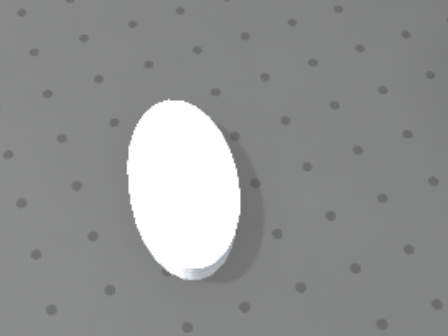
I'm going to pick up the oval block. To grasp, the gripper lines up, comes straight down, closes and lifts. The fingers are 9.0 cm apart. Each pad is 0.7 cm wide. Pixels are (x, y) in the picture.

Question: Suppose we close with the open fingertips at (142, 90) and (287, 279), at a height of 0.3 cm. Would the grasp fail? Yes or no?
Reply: Yes
